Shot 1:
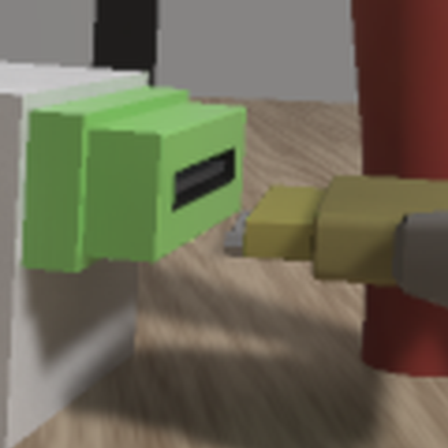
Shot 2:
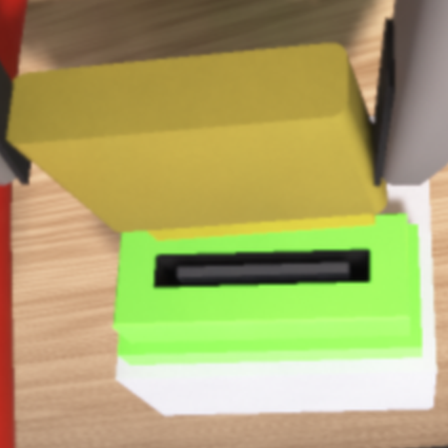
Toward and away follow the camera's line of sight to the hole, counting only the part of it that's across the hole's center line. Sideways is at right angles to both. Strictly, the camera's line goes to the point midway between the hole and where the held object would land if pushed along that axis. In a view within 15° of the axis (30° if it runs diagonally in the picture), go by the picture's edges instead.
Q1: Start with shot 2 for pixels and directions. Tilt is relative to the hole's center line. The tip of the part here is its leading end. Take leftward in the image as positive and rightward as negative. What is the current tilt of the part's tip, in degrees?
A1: -6°

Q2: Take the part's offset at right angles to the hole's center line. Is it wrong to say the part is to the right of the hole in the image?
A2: No

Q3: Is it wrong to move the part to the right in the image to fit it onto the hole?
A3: Yes

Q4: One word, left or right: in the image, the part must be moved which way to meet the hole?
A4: left

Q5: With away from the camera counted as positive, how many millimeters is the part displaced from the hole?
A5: 4 mm

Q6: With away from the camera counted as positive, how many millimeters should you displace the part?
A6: -4 mm

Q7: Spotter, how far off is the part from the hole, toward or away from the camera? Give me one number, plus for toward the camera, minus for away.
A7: -4 mm
